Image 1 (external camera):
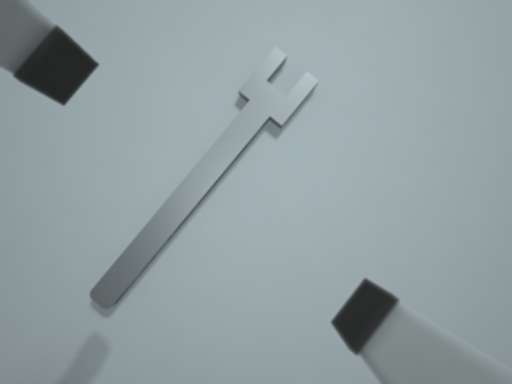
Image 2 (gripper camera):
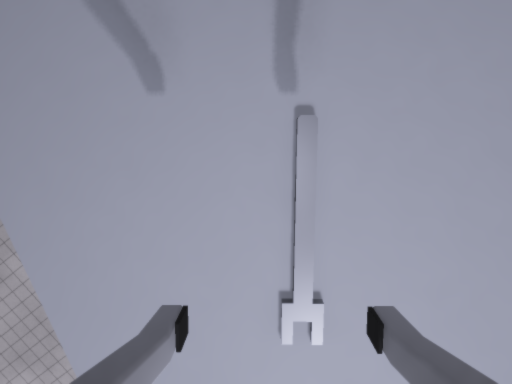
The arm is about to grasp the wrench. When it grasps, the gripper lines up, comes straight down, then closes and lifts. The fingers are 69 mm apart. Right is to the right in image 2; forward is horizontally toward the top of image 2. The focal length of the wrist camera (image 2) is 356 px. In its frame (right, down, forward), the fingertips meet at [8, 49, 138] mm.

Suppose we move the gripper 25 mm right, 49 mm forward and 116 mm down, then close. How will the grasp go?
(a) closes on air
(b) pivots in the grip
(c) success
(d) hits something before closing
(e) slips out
c

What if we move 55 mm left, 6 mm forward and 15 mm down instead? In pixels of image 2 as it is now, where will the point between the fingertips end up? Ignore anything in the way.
[147, 288]

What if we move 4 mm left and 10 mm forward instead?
[267, 294]

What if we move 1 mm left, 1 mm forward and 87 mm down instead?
[269, 250]

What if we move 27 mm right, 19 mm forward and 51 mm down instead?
[326, 237]

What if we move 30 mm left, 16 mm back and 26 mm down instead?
[210, 322]

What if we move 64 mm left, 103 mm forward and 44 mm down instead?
[140, 66]

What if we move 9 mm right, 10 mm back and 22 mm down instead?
[294, 316]
